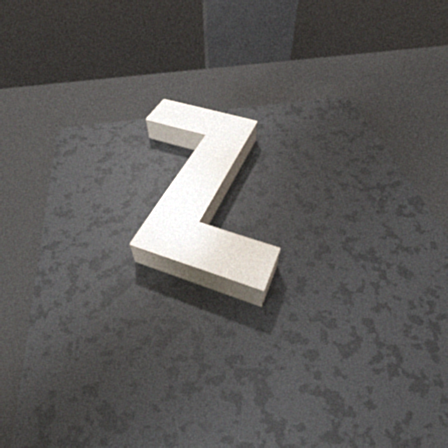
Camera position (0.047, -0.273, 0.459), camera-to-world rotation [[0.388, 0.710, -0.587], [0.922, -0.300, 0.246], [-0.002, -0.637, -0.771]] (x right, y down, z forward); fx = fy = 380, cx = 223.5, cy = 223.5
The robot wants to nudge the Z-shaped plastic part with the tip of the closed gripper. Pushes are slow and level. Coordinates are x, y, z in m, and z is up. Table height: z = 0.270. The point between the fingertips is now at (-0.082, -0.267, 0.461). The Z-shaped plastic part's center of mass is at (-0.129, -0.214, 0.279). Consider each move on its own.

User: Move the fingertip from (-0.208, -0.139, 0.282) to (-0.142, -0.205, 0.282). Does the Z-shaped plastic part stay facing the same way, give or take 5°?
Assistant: Yes

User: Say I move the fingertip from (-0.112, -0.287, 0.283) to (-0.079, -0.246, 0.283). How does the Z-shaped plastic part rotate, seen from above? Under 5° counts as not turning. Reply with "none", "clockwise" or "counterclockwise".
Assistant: counterclockwise

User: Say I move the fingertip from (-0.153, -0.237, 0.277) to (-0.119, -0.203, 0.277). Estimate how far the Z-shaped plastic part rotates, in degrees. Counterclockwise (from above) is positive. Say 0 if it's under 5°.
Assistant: 0

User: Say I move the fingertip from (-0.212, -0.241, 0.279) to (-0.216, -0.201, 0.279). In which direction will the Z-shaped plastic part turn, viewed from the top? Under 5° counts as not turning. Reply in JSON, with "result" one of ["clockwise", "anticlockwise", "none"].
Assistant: {"result": "clockwise"}

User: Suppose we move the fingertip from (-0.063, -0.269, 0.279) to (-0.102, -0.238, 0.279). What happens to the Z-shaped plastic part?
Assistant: It slides along with almost no turn.
